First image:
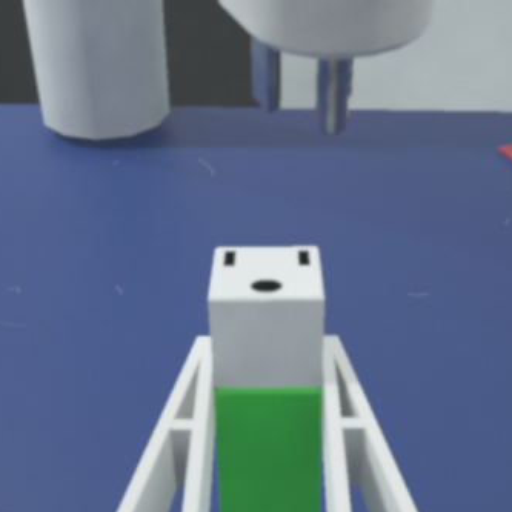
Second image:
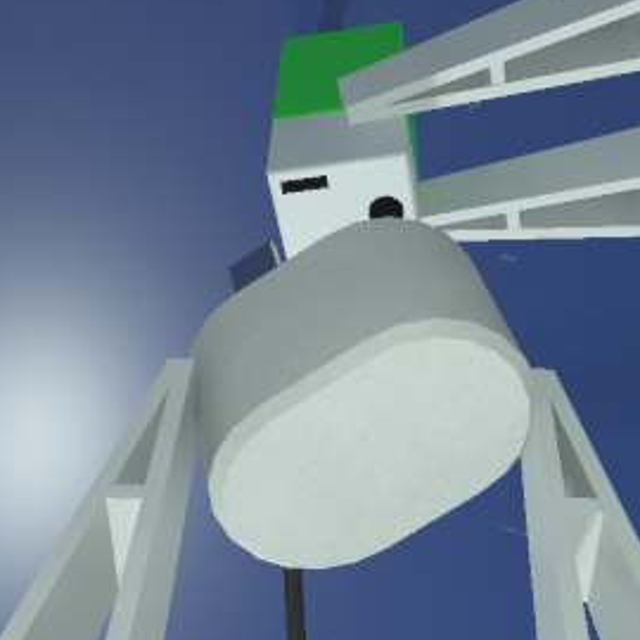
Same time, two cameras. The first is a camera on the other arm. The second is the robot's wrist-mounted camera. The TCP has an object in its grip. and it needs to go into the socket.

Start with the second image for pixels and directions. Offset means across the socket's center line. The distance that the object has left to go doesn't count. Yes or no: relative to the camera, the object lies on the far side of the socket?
No
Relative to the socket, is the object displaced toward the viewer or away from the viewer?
Toward the viewer
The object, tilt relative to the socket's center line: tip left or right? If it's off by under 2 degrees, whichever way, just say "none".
Left
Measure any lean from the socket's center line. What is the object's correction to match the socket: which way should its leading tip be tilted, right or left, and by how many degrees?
Right, 12 degrees
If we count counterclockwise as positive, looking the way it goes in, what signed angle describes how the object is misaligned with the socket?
21°
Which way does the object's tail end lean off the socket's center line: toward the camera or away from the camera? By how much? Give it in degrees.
Toward, 3 degrees
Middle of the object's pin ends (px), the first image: [315, 112]
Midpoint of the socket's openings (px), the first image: [266, 270]
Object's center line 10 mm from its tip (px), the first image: [316, 47]
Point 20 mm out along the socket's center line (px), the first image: [264, 151]
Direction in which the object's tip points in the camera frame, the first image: [0.01, 0.74, 0.68]
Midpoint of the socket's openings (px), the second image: [346, 217]
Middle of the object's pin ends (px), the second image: [312, 269]
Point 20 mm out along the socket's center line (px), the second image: [344, 293]
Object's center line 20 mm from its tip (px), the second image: [342, 355]
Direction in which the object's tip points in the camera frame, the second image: [-0.21, -0.58, 0.79]
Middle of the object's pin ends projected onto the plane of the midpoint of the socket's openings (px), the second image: [318, 173]
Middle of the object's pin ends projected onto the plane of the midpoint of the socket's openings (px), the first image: [312, 263]
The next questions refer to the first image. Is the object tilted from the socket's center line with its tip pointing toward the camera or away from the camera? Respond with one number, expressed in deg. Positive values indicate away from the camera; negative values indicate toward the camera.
+12
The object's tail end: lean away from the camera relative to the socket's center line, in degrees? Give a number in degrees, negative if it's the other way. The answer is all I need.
-12
